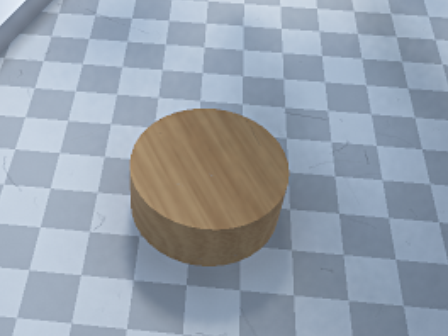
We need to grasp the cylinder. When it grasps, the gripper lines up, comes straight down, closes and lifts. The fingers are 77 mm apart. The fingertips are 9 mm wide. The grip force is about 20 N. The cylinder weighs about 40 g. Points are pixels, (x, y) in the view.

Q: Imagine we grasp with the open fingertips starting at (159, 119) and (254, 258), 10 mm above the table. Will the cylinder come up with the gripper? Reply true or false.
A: true
